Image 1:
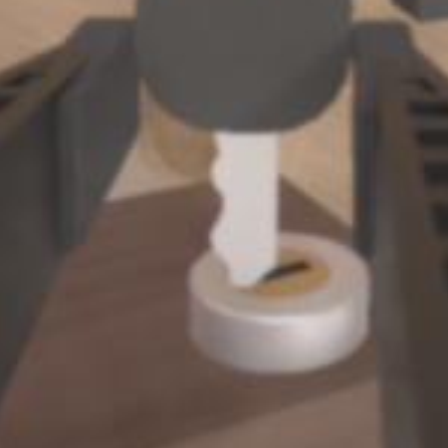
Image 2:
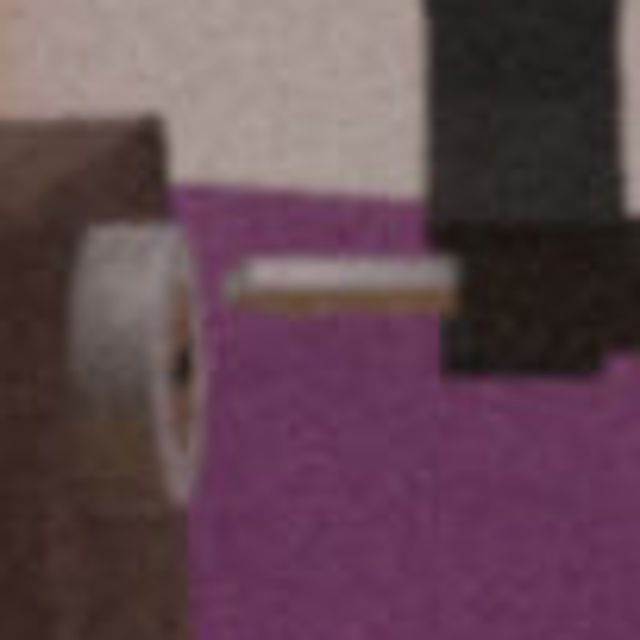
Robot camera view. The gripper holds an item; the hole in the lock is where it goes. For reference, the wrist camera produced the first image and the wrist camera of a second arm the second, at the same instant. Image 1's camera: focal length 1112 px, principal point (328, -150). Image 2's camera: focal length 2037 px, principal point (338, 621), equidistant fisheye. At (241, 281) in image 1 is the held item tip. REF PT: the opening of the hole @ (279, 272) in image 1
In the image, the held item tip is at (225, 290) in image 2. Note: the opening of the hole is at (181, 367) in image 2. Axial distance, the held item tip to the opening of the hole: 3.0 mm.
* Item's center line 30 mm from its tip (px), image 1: (244, 58)
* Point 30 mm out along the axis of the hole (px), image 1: (280, 62)
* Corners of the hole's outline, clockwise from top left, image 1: (243, 275), (303, 259), (314, 269), (253, 285)
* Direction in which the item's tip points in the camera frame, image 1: [-0.02, 0.99, 0.10]
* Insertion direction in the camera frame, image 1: [-0.01, 0.99, 0.11]
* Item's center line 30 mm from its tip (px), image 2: (560, 288)
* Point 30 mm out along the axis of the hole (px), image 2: (527, 365)
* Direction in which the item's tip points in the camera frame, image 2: [-1.00, -0.01, 0.09]
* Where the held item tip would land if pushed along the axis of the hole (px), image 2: (193, 291)
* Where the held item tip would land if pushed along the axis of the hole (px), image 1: (241, 303)

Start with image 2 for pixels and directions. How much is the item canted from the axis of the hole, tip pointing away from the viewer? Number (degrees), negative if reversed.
+1

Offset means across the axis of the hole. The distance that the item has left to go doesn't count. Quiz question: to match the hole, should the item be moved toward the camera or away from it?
Toward it

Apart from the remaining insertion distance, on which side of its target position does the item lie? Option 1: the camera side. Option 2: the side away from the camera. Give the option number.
2

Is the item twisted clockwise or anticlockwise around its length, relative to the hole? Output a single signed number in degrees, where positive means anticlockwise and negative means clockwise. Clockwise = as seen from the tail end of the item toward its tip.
-30
